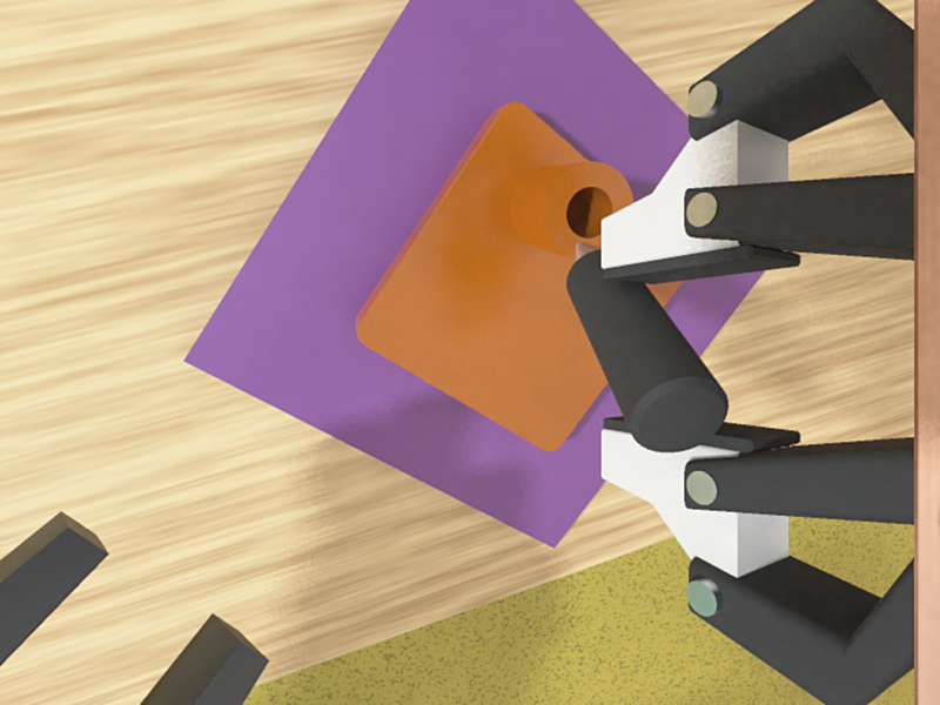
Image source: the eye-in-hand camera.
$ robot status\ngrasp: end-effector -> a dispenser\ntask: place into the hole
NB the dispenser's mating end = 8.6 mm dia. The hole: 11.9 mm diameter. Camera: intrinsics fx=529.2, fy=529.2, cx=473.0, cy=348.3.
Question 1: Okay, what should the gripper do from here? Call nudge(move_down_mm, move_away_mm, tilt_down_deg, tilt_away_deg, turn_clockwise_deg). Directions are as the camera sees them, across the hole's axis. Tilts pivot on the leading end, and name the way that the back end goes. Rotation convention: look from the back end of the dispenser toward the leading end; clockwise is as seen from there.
nudge(-7.9, 1.6, -17, 7, 0)

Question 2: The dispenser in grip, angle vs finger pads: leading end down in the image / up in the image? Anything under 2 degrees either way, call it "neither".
Up
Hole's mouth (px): [589, 212]
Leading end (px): [579, 245]
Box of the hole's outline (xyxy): [566, 186, 612, 238]
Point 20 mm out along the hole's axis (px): [633, 217]
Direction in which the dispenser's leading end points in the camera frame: [-0.06, -0.55, 0.84]
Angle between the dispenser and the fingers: 42.9 degrees
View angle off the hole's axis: 25.4 degrees
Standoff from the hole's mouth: 2 mm
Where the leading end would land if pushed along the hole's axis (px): [576, 245]
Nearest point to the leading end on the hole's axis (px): [592, 213]
